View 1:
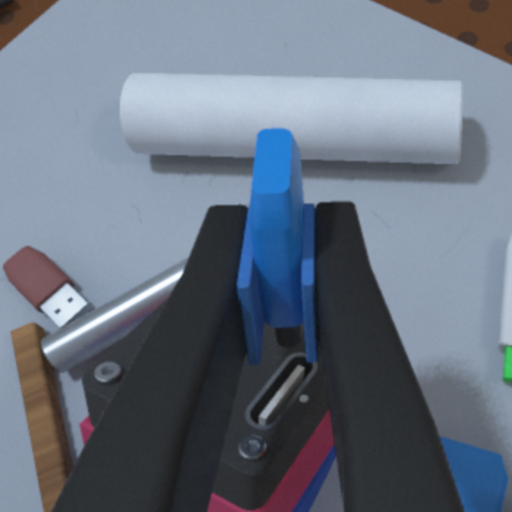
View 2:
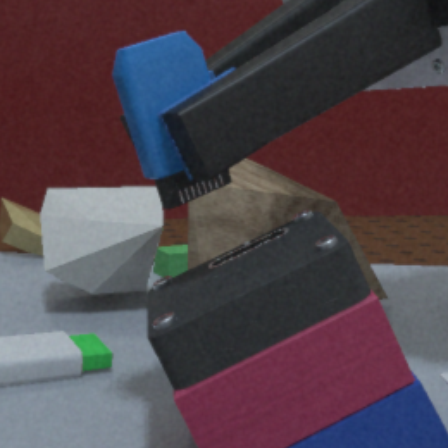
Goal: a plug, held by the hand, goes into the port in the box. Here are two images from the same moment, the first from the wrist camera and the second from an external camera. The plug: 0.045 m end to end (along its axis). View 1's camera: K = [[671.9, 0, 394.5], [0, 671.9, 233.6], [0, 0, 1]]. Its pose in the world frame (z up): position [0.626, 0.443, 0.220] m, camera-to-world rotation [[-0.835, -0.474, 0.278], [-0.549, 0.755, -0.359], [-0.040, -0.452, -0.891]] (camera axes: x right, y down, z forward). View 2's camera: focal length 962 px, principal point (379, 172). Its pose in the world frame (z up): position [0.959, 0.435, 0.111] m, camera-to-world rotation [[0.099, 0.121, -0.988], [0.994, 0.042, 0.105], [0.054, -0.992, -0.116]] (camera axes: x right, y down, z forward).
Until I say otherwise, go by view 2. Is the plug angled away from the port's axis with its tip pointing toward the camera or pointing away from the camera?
Away
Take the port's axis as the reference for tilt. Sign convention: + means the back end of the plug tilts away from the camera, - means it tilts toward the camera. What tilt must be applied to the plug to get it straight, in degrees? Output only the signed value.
+4
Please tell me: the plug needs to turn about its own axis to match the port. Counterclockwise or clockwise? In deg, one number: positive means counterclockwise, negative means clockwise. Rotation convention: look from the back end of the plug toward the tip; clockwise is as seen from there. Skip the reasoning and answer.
-29
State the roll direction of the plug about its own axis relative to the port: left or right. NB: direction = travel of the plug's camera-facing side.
Right
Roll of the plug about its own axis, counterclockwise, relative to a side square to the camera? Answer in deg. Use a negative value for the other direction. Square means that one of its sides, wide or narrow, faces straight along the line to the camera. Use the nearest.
+30
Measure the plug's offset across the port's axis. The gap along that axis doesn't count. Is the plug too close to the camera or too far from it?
Too close
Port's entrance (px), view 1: (282, 388)
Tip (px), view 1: (290, 308)
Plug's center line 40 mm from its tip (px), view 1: (275, 180)
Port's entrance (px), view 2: (248, 247)
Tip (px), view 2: (198, 195)
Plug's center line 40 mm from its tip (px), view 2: (157, 59)
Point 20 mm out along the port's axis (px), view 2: (220, 187)
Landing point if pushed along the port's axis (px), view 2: (229, 259)
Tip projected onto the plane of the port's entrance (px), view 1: (284, 365)
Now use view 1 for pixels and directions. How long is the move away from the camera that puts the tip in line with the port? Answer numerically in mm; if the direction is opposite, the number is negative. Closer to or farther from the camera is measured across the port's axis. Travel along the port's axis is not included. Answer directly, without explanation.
-7.3
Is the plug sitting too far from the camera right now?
Yes
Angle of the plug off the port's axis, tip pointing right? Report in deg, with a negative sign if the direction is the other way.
+7
